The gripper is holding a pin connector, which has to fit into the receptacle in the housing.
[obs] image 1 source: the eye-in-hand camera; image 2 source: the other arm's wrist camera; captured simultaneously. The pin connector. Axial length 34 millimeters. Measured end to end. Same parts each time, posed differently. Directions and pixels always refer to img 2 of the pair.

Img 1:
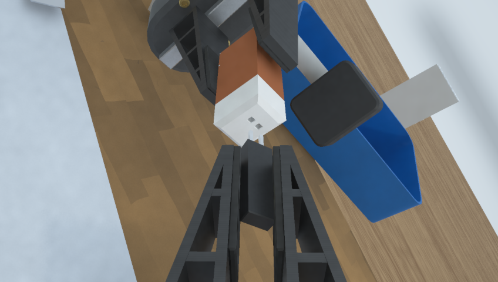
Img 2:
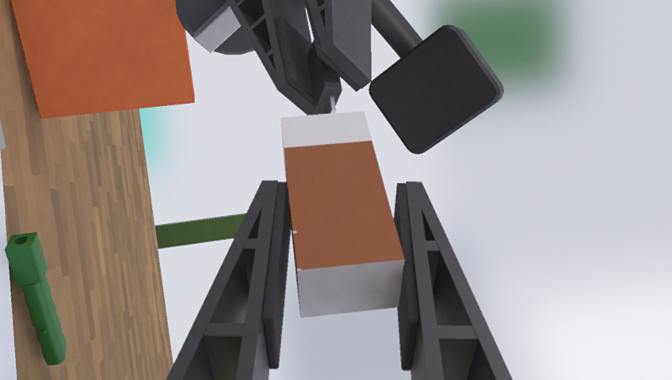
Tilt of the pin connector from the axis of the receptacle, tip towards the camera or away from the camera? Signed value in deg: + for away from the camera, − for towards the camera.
-2
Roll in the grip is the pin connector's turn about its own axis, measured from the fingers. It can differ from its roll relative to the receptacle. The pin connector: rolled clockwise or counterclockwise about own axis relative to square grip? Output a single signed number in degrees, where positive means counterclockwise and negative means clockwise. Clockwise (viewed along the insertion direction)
-30
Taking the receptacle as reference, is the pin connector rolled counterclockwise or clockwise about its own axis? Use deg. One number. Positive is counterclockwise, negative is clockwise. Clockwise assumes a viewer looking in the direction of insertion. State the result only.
20
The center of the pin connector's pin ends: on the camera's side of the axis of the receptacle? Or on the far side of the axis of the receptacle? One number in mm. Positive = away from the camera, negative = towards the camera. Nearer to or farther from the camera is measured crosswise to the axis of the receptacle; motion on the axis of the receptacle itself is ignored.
1
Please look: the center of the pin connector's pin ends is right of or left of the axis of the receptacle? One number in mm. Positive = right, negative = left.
1
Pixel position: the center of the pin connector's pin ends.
[331, 118]
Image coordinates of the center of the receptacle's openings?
[330, 132]
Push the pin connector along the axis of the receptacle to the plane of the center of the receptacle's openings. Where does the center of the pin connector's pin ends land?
[334, 135]

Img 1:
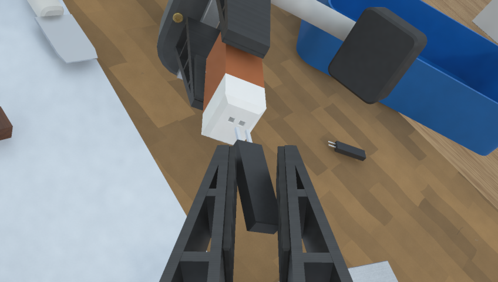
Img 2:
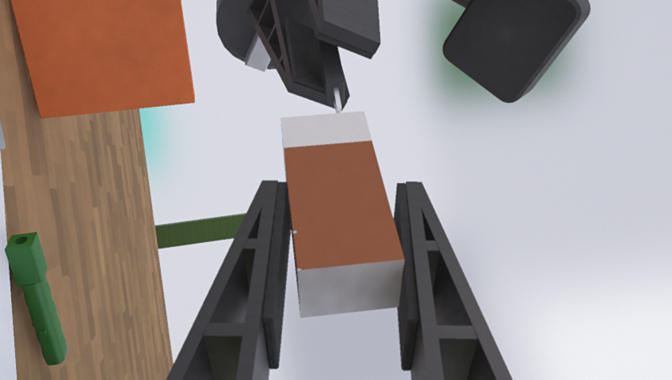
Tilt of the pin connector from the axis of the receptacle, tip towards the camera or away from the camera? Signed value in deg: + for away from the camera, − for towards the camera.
10
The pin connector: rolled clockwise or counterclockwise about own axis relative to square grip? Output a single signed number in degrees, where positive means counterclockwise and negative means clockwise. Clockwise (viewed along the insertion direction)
-29
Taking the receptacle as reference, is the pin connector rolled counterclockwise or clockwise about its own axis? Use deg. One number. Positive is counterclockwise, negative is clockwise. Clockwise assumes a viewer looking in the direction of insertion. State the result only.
-1
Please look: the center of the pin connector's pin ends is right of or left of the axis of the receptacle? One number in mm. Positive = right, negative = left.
3
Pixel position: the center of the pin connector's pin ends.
[339, 114]
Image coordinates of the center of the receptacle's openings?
[330, 132]
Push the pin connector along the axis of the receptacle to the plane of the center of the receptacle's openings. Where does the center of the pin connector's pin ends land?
[343, 130]

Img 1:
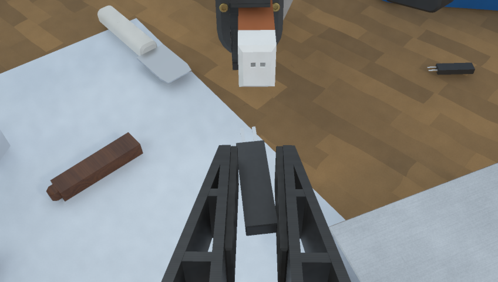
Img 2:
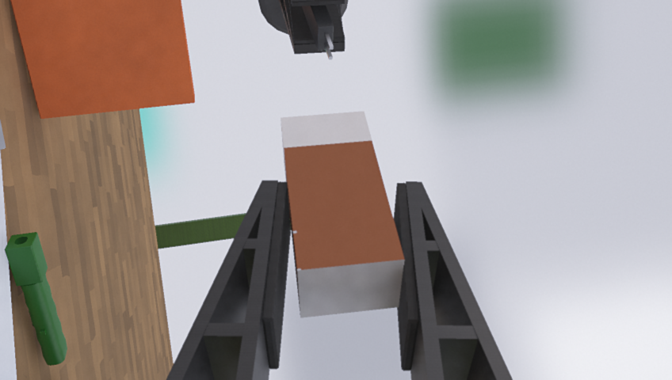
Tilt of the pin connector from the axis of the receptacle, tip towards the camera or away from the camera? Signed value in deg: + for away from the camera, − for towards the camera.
7
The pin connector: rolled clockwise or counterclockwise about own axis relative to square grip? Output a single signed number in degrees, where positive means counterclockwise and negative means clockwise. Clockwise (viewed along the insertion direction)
1
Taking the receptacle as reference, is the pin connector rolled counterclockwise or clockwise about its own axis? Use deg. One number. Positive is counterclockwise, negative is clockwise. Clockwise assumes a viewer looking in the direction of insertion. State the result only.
2
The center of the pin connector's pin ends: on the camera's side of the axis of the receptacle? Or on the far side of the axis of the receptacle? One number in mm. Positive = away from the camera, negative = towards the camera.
5
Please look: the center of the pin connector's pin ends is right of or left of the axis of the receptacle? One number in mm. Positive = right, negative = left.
4
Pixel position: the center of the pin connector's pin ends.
[331, 53]
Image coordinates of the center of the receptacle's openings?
[330, 132]
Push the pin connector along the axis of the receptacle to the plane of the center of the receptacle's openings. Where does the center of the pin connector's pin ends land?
[352, 143]

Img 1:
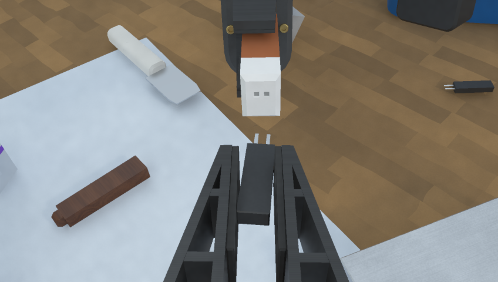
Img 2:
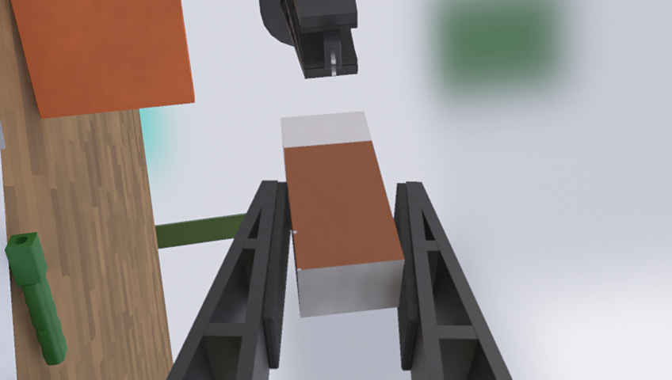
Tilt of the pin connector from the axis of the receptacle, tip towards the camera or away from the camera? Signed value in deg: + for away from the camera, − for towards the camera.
-5
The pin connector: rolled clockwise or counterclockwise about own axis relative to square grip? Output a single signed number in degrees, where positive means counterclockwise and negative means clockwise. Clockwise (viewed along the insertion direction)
0
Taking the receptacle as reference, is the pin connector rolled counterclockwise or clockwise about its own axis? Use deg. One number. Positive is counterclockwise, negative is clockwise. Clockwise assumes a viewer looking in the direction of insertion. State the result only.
-2
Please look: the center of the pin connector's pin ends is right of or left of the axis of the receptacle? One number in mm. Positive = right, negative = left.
4
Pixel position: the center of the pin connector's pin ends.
[333, 67]
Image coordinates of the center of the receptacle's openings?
[330, 132]
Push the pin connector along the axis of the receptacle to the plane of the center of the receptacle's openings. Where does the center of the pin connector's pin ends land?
[348, 129]
